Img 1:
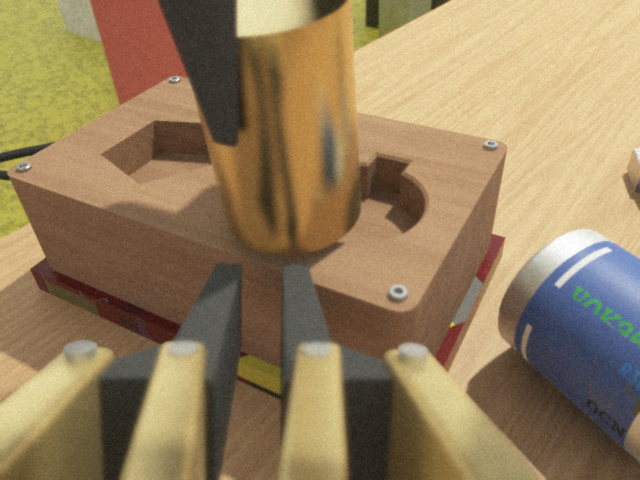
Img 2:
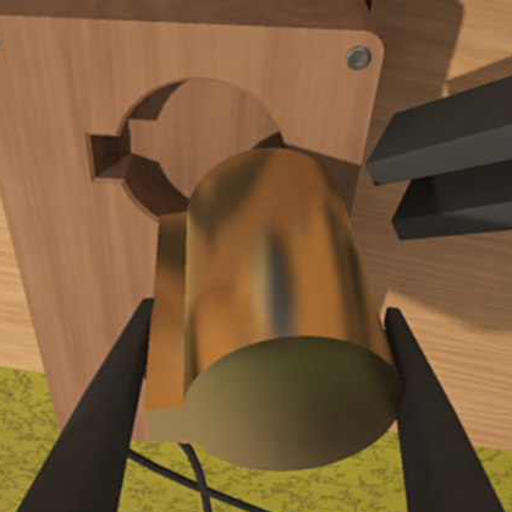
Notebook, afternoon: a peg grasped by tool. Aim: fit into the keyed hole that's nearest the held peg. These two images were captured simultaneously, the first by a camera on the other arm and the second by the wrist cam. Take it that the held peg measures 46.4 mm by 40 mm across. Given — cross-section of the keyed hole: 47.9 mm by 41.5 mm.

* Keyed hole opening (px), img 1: (357, 198)
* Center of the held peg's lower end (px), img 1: (293, 208)
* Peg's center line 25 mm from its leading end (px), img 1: (282, 135)
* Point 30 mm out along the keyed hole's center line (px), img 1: (357, 109)
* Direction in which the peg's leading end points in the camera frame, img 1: [0.09, 0.74, 0.67]
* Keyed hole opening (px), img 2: (201, 163)
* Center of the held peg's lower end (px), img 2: (264, 218)
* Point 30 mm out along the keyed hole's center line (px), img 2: (191, 236)
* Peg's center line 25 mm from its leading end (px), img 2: (273, 282)
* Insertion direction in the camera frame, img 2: [0.05, -0.67, 0.74]
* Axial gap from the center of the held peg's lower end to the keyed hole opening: 3 mm
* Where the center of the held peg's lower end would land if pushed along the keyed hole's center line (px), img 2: (264, 210)
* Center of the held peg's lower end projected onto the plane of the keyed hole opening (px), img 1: (294, 216)
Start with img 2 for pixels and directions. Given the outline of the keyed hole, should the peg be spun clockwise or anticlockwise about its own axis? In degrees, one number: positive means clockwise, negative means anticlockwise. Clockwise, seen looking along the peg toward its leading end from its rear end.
10
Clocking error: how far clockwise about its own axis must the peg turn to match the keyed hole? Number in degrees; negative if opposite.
10
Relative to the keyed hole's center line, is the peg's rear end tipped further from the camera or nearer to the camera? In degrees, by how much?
0 deg
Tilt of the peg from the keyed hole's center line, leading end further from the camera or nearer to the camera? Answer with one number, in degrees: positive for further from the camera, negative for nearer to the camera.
0
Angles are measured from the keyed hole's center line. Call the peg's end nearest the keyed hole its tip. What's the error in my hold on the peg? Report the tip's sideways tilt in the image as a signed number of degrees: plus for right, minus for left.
-4°
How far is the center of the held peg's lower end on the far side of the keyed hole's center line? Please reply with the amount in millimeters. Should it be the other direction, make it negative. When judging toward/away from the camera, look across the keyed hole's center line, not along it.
13
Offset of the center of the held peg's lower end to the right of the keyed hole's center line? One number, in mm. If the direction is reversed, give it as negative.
17
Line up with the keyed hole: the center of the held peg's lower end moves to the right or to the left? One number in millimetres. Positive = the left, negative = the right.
17
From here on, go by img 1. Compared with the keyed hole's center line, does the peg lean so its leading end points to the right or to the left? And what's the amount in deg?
2 deg right
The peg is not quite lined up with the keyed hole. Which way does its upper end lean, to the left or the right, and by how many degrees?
To the left, 2°
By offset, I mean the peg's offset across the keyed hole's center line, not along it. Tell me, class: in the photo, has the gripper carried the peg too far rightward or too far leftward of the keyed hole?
It has carried it too far leftward.
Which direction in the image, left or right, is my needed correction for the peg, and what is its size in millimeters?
Right, 19 mm
